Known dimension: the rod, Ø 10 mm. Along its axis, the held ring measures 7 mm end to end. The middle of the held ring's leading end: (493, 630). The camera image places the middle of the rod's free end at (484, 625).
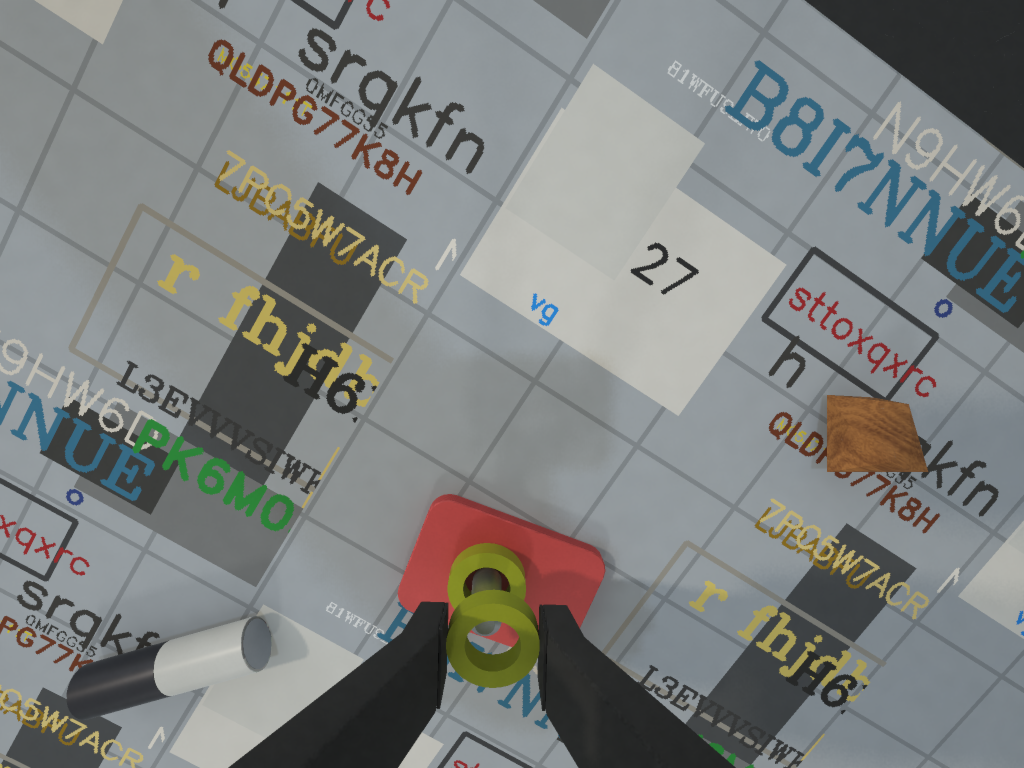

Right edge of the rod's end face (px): (494, 625)
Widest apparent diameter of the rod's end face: 20 px
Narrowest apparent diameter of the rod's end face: 18 px
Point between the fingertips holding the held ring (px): (493, 638)
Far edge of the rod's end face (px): (484, 634)
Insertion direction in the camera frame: [0.00, -0.18, 0.98]
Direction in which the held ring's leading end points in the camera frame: [0.00, -0.17, 0.98]
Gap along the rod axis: 2.2 mm
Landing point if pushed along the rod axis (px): (493, 625)
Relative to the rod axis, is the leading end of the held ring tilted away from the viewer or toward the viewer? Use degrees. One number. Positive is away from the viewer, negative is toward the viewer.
0
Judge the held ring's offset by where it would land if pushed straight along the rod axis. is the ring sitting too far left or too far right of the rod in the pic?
too far right
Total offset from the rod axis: 2.6 mm
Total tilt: 0 degrees
